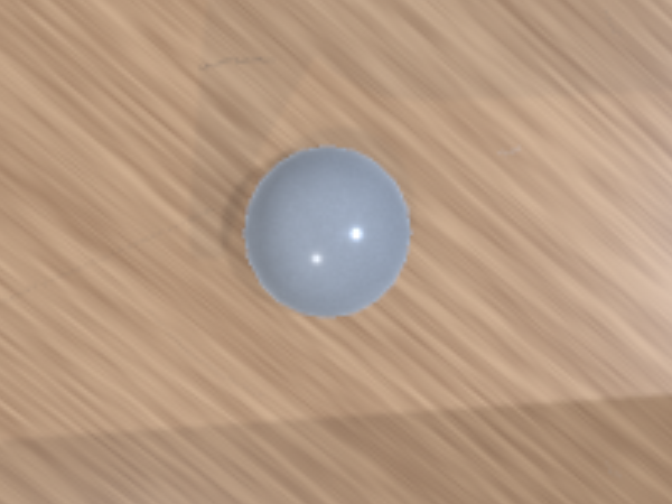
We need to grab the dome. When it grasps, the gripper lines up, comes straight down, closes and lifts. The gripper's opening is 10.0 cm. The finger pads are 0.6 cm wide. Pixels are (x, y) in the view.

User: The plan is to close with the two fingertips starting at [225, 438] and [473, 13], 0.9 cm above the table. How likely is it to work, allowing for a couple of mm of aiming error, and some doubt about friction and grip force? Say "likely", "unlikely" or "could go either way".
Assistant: could go either way
